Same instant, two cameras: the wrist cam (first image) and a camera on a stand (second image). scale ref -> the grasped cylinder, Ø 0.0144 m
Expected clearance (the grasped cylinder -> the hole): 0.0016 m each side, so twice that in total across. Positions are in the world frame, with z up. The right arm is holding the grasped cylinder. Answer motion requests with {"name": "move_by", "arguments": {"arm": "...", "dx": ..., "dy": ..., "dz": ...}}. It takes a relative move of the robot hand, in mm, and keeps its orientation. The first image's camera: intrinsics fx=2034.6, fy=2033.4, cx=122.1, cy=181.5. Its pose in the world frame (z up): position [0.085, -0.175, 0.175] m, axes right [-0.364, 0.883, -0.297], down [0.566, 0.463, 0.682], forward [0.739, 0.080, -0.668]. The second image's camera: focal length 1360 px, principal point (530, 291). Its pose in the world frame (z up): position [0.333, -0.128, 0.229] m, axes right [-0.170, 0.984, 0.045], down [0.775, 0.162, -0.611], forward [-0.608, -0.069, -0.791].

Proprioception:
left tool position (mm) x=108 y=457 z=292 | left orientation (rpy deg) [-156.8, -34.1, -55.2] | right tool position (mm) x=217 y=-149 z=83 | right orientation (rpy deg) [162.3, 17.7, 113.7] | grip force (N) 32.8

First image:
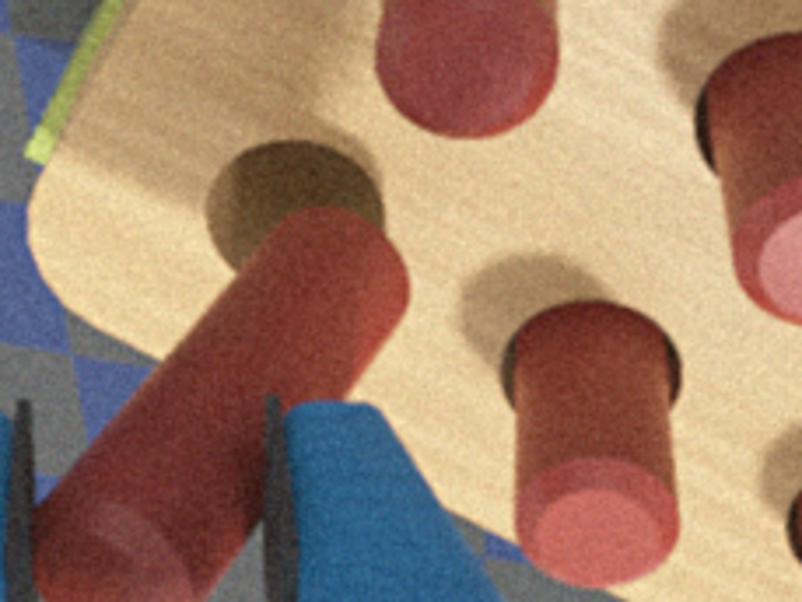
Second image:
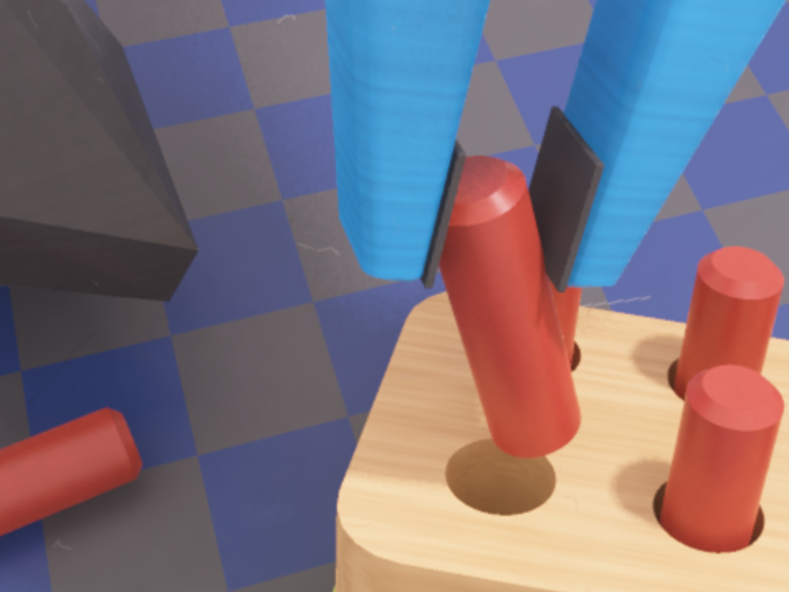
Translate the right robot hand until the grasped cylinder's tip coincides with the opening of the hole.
{"name": "move_by", "arguments": {"arm": "right", "dx": 5, "dy": -5, "dz": -7}}

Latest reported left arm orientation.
[-156.8, -34.1, -55.2]

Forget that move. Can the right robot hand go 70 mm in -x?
{"name": "move_by", "arguments": {"arm": "right", "dx": -70, "dy": 0, "dz": 0}}
